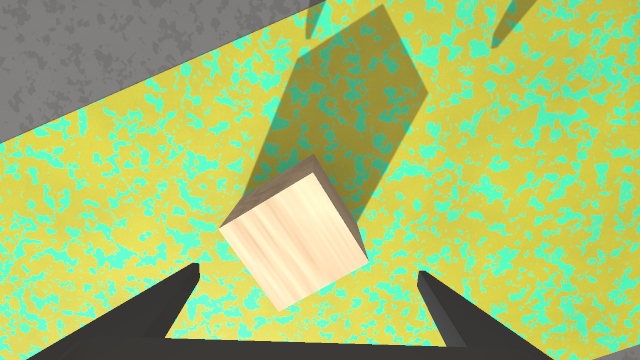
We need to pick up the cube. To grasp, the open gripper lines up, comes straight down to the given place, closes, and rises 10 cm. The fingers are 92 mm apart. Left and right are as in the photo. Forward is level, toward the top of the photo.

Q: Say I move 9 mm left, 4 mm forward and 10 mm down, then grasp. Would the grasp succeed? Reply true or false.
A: false

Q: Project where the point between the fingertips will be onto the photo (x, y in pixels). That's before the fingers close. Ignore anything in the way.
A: (289, 255)

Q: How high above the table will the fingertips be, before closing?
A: 57 mm

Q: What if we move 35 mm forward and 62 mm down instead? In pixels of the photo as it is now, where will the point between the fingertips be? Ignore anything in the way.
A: (311, 164)

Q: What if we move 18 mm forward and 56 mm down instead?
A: (311, 195)

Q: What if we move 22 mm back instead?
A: (309, 320)
